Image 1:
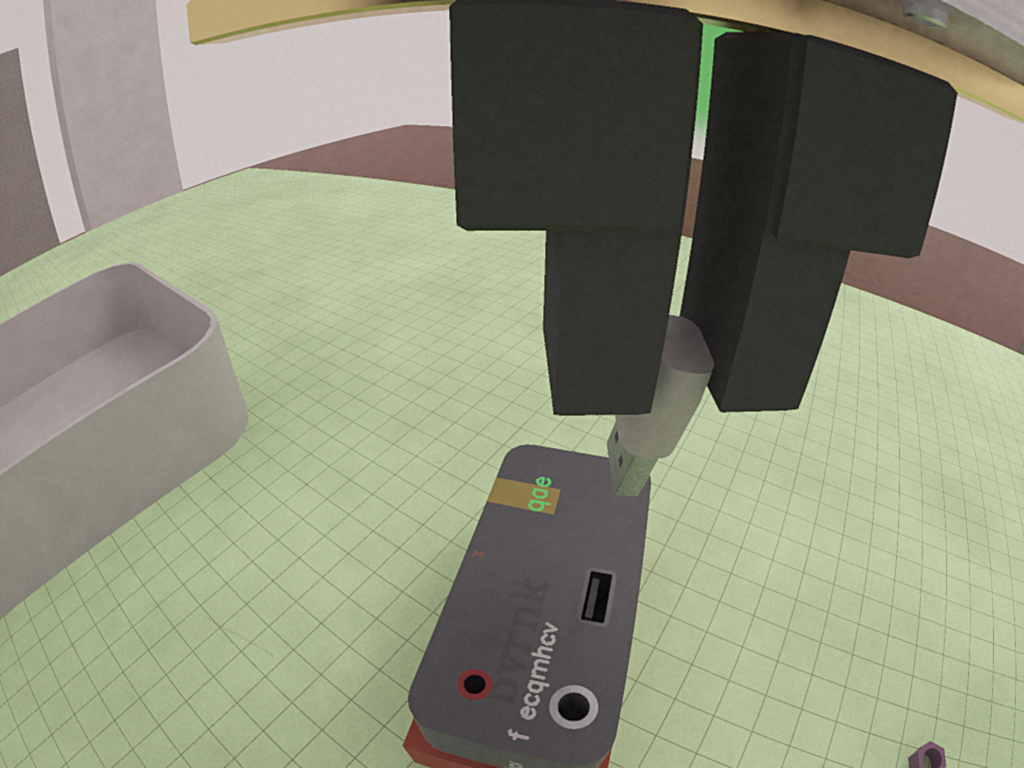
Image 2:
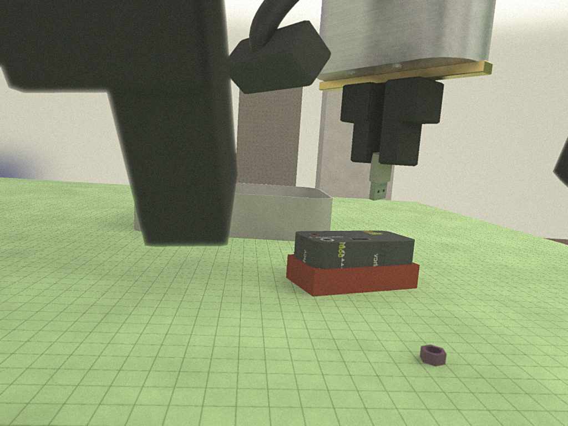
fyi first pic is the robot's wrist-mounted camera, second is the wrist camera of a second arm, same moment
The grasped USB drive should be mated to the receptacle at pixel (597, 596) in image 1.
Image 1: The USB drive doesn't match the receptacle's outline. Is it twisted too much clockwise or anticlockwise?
anticlockwise

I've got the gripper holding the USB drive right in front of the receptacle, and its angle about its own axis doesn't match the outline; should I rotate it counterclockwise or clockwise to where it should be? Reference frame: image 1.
Rotate it 16° clockwise.

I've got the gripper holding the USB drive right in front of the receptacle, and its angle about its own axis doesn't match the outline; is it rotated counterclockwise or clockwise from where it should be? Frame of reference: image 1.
It's rotated 16° counterclockwise from where it should be.

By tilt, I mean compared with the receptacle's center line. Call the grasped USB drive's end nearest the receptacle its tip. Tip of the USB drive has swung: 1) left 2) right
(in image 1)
1

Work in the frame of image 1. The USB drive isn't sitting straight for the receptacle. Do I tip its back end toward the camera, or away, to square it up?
Away

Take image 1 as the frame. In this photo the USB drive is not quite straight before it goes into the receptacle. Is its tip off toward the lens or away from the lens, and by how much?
Away from the lens, 5°

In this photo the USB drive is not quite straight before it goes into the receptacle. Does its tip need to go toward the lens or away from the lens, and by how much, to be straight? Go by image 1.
Toward the lens, 5°

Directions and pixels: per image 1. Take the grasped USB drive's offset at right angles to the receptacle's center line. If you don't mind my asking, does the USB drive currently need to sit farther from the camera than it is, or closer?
closer

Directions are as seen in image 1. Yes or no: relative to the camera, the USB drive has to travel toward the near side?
Yes
